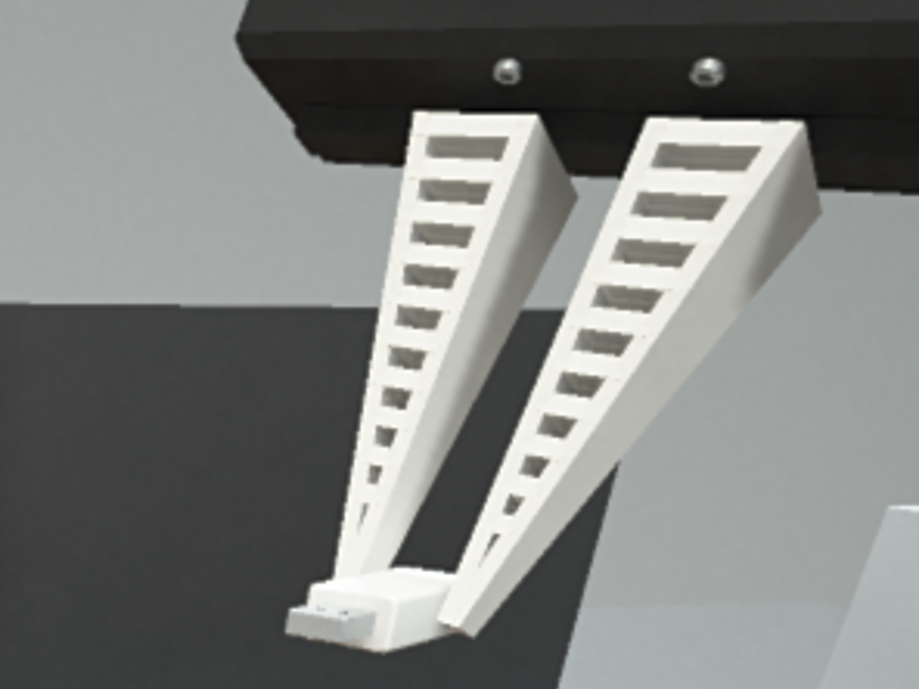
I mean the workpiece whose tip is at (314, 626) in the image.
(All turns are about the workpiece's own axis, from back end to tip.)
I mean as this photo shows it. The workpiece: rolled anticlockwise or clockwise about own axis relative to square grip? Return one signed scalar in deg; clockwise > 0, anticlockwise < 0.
-6
